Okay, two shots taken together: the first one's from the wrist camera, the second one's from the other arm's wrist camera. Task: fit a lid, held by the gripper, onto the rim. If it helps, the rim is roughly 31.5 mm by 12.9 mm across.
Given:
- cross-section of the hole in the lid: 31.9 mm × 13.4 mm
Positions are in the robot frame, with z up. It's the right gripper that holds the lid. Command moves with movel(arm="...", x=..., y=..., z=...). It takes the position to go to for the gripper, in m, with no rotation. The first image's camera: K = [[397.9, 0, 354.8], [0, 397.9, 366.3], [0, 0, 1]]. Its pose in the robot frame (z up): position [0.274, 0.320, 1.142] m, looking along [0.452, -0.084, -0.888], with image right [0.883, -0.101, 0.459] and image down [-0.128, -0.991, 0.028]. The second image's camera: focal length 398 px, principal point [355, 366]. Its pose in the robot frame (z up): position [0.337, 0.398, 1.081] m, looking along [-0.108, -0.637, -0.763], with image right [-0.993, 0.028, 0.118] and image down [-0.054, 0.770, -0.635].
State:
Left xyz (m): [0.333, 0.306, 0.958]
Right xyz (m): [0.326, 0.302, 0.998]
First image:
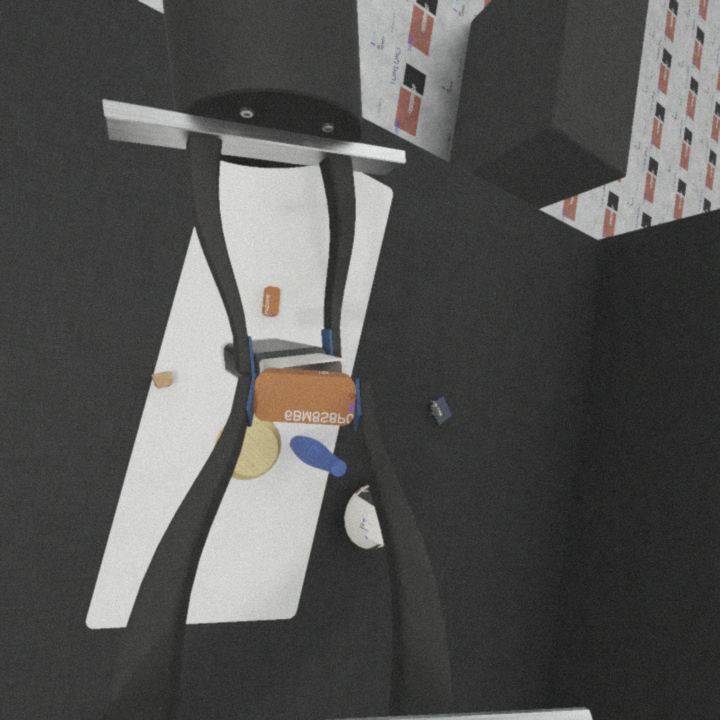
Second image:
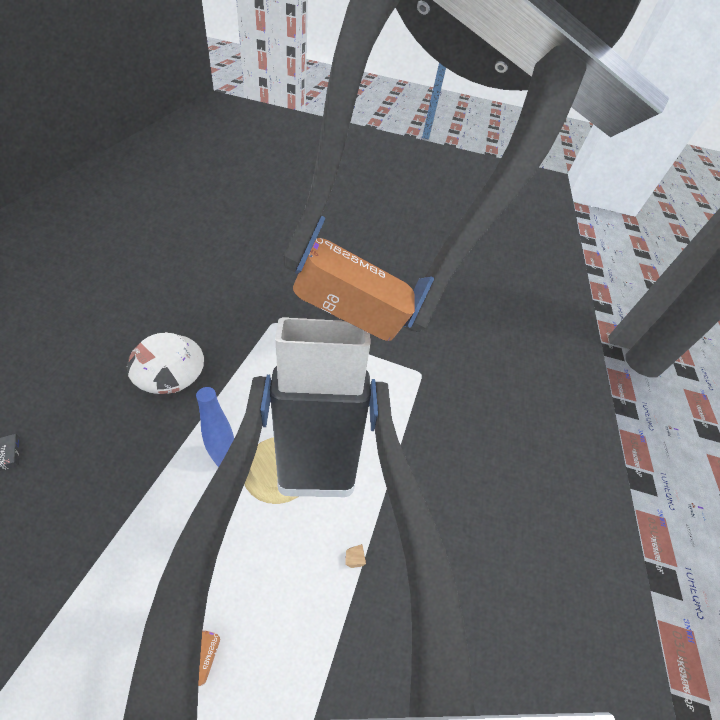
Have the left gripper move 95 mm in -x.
movel(arm="left", x=0.238, y=0.306, z=0.958)
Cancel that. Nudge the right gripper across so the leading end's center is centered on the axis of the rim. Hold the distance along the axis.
movel(arm="right", x=0.333, y=0.306, z=0.998)
